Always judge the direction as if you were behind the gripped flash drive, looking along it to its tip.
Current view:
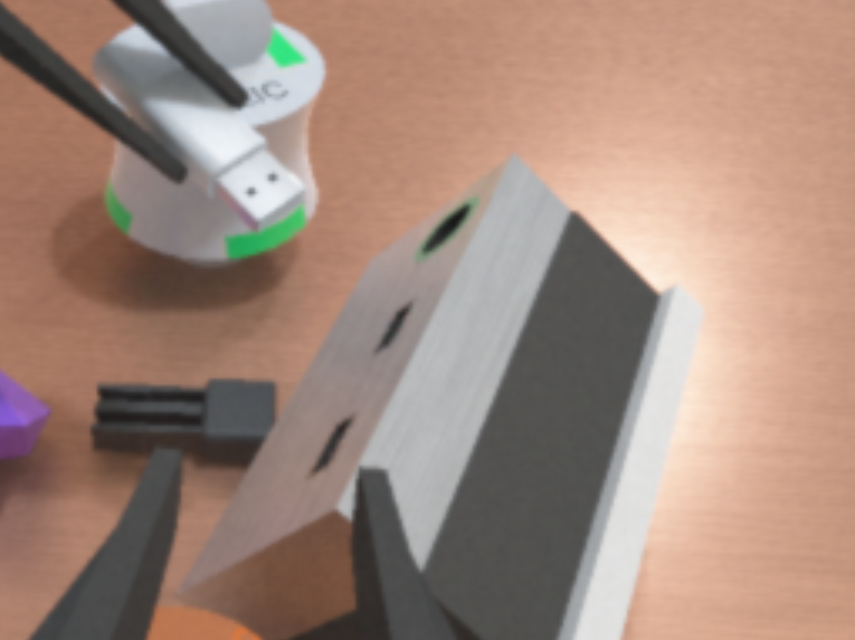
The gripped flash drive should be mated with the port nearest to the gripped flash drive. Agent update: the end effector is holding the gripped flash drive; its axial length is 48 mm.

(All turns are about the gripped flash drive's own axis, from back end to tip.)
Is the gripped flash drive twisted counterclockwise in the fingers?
Yes

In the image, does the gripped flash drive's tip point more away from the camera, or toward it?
Toward
